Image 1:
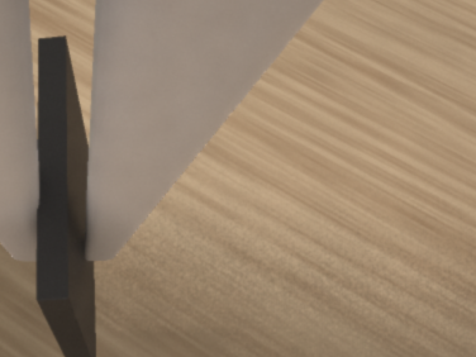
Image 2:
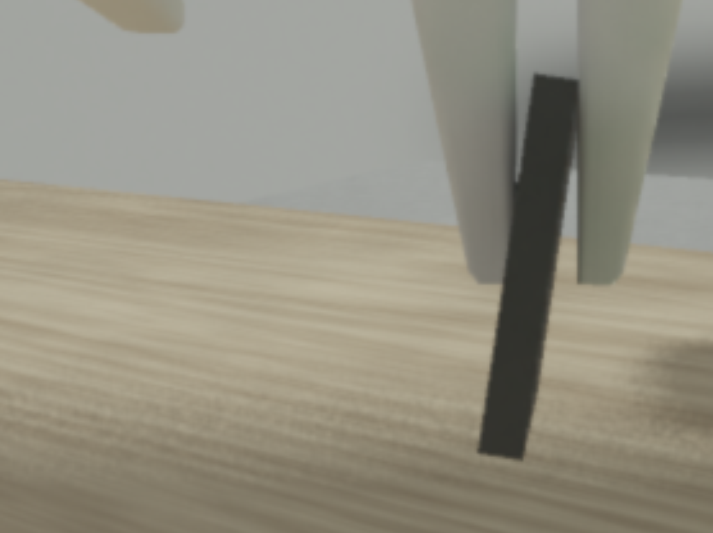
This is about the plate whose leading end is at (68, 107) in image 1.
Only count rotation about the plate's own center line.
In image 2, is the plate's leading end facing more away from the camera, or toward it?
toward

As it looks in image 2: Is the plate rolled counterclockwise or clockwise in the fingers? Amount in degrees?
clockwise, 8°
